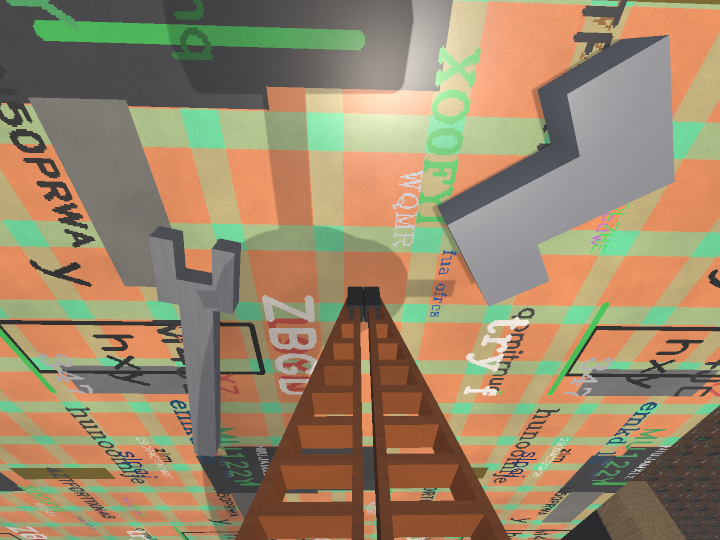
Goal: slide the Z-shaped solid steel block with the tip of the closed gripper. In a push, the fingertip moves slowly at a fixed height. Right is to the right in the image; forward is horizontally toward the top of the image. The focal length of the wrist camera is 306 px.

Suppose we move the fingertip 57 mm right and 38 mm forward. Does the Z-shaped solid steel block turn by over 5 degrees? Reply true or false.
false

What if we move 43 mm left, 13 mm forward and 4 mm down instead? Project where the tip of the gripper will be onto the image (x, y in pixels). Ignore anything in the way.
(269, 267)
